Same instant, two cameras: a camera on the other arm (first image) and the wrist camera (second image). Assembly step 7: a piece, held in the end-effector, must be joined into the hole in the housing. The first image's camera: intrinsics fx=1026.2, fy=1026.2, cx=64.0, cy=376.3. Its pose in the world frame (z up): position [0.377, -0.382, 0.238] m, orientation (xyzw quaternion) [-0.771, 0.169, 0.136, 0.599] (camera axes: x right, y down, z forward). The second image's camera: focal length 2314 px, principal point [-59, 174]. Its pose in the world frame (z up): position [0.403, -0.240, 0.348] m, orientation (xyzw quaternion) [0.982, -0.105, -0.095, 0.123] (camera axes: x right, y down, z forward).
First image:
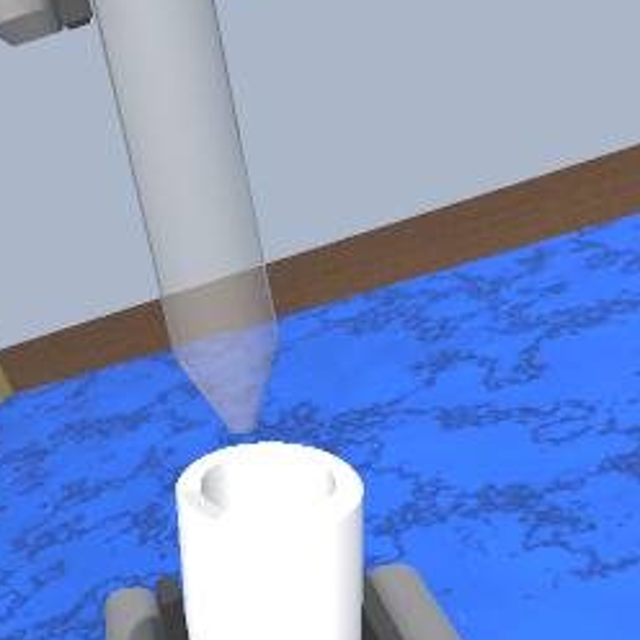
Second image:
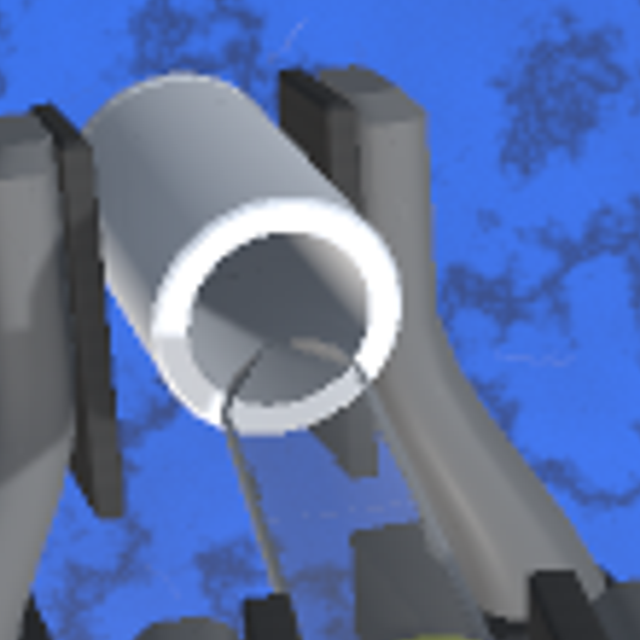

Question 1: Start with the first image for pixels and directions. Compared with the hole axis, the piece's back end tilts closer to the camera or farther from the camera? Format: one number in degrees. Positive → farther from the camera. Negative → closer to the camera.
0
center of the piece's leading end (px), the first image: [243, 427]
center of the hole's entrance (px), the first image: [267, 482]
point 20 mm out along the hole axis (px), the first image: [260, 286]
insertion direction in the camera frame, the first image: [0.11, 0.92, 0.38]
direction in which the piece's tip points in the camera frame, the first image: [0.25, 0.90, 0.35]
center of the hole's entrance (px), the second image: [279, 319]
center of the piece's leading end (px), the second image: [277, 355]
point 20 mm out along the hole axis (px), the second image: [378, 451]
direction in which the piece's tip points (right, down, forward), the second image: [-0.02, -0.33, 0.94]
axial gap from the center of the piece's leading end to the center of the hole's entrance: 6.0 mm
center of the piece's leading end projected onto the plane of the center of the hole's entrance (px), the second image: [250, 319]
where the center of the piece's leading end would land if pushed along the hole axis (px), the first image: [246, 482]
